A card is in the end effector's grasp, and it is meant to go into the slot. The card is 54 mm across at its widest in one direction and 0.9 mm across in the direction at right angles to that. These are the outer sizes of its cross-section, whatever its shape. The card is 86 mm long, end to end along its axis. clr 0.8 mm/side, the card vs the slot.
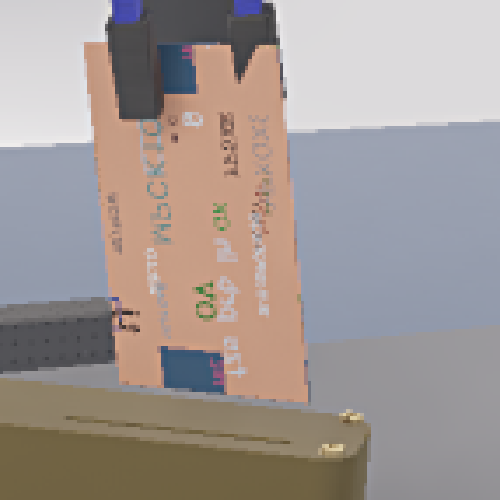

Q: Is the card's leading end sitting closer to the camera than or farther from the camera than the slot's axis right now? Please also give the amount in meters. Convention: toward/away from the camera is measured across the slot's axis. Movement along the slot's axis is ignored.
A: Can't tell exactly from this view: probably between 0.0080 m closer and 0.0050 m farther. A closer look or another angle would help.

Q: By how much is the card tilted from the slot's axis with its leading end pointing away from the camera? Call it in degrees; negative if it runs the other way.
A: 3

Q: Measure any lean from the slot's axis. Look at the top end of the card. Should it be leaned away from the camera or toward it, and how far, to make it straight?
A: Away from the camera, 3 degrees

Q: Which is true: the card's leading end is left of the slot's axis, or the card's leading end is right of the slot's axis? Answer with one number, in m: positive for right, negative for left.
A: 0.0082

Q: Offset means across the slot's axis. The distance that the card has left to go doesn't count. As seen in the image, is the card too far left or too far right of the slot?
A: Too far right

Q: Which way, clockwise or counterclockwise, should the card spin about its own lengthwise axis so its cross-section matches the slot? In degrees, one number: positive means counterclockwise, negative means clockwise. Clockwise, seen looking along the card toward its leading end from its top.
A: 21

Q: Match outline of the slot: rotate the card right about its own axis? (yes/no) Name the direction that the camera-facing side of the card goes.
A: Yes

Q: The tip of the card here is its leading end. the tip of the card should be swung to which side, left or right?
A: left

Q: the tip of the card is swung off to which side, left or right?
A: right

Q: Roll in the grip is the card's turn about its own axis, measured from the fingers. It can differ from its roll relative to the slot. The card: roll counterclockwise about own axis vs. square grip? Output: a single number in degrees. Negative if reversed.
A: -21

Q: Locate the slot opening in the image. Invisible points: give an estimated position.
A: [177, 429]

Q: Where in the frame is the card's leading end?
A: [212, 392]

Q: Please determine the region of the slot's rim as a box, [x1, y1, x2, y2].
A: [65, 416, 290, 443]

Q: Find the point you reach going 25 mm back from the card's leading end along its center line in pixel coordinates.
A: [203, 294]

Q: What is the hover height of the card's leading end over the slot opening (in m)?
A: 0.0106

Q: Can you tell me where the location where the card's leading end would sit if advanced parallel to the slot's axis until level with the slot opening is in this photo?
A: [210, 434]
